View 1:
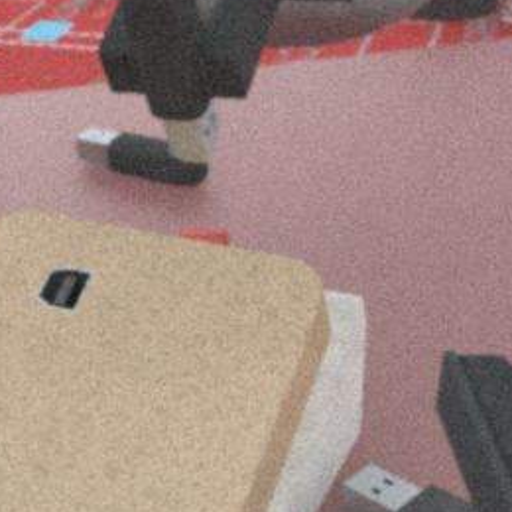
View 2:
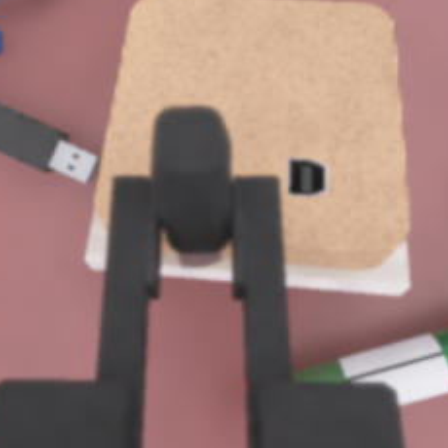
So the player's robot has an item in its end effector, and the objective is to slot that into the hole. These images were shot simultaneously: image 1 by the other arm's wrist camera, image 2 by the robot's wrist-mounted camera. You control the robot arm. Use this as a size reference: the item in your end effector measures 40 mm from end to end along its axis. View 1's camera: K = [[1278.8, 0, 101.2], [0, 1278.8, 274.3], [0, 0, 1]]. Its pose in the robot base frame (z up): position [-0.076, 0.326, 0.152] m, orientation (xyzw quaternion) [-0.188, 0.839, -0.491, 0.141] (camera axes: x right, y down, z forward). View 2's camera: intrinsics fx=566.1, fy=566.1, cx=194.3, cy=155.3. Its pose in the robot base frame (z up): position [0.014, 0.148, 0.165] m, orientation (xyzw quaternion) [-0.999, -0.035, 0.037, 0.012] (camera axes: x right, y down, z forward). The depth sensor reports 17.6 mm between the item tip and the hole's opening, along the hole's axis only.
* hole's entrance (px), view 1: x=63, y=287
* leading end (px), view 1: x=195, y=145
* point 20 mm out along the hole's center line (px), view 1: x=32, y=220
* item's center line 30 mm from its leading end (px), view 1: x=162, y=19
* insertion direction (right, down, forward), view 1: [0.24, 0.59, 0.77]
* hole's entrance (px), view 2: x=307, y=177
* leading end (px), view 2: x=201, y=246
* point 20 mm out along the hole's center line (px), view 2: x=321, y=133
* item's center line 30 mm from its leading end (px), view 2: x=192, y=174
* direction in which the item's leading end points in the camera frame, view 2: [0.05, 0.46, 0.89]
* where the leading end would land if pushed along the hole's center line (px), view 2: x=203, y=273
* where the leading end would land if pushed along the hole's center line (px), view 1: x=213, y=208
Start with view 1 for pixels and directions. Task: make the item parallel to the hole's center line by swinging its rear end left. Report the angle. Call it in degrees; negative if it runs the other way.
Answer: 1
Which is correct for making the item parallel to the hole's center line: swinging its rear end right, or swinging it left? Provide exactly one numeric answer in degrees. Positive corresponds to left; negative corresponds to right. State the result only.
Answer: 1
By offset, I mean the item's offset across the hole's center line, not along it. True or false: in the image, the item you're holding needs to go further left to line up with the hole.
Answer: True
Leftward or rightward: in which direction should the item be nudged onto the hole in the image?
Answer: Leftward
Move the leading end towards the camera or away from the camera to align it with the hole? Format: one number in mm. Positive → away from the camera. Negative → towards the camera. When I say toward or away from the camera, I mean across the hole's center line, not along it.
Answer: -5.7
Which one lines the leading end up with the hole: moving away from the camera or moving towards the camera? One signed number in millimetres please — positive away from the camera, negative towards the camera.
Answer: -5.7
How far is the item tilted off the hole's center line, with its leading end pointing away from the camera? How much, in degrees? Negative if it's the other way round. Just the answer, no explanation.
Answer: 1
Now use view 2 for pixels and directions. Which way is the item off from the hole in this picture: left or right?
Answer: left
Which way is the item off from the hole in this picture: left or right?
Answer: left
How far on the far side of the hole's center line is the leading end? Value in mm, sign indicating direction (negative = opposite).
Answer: -26.1
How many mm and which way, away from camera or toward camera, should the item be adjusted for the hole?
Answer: 26.1 mm away from the camera.
